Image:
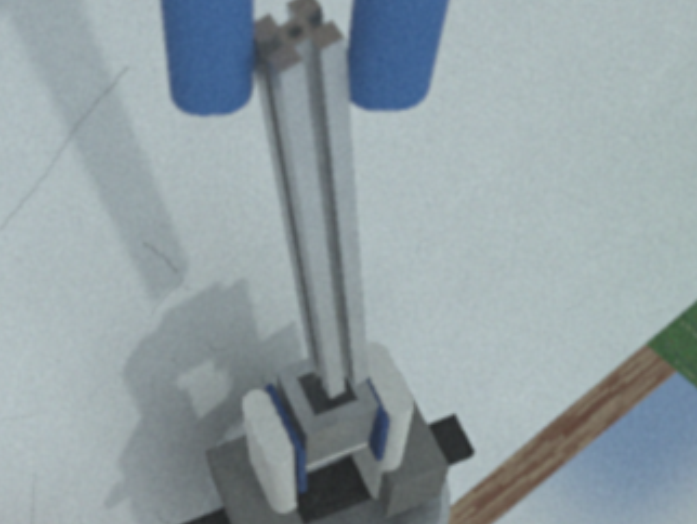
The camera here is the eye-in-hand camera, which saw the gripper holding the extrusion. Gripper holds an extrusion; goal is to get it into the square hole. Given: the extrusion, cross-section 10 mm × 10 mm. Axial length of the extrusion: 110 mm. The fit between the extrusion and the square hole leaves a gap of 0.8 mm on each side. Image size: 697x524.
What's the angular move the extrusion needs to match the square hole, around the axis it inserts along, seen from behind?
5 degrees clockwise
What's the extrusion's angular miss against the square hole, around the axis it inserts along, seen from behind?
5 degrees counterclockwise
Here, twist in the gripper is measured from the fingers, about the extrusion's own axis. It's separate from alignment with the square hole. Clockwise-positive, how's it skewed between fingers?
-28°
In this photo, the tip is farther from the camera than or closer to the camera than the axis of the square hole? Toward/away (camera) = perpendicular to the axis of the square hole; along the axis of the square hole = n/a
Closer
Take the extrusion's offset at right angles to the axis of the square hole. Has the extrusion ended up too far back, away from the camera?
No
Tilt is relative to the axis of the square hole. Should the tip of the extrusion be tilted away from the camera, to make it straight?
No
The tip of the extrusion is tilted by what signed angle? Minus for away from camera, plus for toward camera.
-3°
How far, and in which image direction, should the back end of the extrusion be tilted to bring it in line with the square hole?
7° to the right
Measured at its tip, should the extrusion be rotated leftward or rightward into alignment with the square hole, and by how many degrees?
Leftward, 7°
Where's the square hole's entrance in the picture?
(327, 388)
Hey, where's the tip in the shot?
(339, 371)
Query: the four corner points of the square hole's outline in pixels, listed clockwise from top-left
(296, 377), (339, 361), (358, 399), (315, 416)
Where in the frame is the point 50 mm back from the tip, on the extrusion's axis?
(324, 259)
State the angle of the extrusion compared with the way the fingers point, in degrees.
8°
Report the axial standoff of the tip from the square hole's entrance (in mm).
17 mm
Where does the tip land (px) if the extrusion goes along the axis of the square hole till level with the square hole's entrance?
(334, 402)
